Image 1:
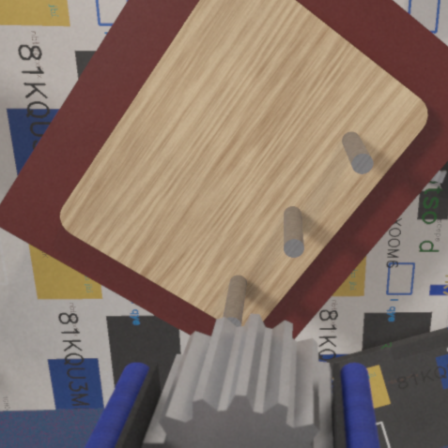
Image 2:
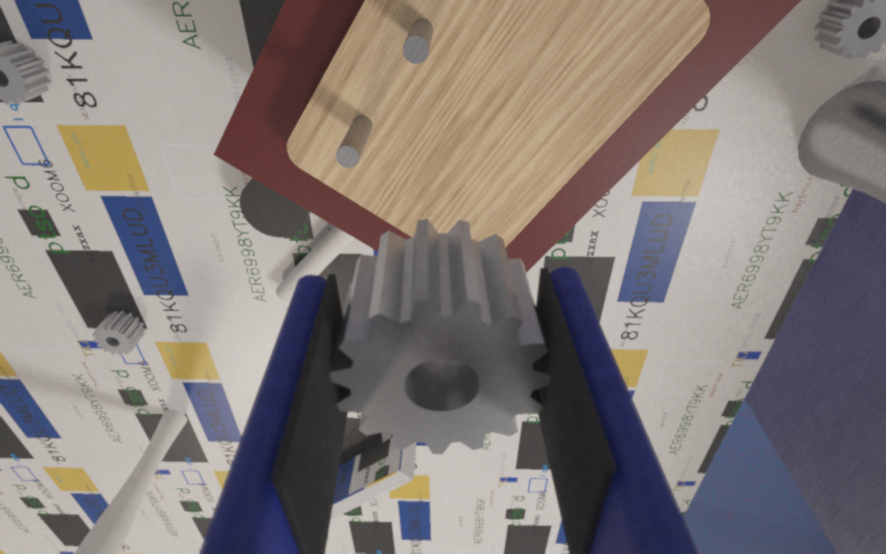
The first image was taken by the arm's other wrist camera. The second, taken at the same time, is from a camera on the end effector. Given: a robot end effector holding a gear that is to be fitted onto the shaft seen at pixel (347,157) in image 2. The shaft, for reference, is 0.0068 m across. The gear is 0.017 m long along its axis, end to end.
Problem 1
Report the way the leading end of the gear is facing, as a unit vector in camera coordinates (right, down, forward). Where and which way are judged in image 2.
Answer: [-0.03, -0.58, 0.82]

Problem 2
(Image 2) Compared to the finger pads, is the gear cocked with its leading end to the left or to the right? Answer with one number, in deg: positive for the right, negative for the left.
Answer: 0

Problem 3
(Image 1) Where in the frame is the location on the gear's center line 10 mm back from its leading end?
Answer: (244, 431)

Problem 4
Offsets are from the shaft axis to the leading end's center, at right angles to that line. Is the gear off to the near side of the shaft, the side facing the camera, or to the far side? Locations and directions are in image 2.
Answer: near

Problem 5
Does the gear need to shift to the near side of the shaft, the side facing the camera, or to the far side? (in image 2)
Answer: far

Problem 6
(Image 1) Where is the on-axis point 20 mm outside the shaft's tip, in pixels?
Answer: (373, 185)

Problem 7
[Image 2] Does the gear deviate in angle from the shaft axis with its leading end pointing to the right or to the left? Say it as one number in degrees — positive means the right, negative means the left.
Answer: -3

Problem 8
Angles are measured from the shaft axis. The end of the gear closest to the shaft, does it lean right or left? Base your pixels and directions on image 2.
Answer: It leans left.

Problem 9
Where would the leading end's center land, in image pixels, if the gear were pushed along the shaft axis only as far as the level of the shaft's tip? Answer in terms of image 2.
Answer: (448, 117)

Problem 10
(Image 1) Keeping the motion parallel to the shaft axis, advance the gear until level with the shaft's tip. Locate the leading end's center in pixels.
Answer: (267, 198)

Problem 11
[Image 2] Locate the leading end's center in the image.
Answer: (439, 297)

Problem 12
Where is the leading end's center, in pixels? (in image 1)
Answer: (252, 382)

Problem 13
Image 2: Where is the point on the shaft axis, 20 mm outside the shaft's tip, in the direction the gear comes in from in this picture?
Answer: (333, 186)

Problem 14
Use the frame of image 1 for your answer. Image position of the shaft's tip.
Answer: (362, 163)

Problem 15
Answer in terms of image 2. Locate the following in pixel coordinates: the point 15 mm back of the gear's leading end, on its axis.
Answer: (441, 372)
